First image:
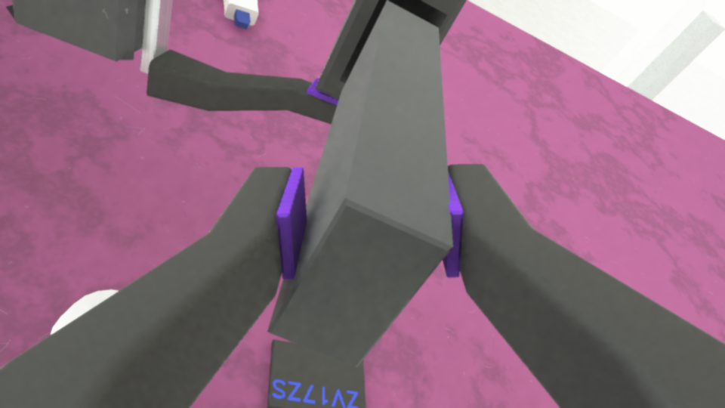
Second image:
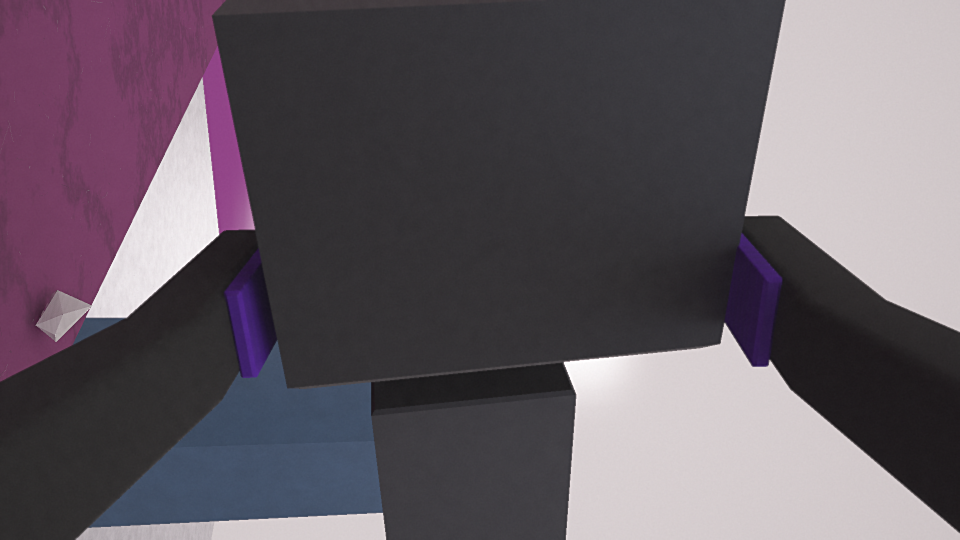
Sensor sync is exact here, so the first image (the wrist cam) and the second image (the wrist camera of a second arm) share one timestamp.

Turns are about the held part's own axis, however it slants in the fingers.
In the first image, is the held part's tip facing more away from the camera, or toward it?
away
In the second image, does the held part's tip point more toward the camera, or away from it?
toward
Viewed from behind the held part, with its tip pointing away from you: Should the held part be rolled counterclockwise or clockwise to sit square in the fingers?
counterclockwise
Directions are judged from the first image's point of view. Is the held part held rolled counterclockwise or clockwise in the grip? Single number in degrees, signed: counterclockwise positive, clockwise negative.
-27.1
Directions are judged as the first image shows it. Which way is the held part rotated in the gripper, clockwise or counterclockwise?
clockwise
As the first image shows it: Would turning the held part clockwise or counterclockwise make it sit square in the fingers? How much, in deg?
counterclockwise, 27.1°
